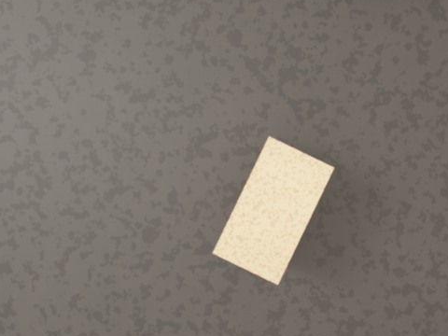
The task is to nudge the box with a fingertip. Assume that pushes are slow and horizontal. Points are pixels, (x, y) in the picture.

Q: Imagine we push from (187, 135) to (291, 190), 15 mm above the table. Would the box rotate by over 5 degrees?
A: Yes.
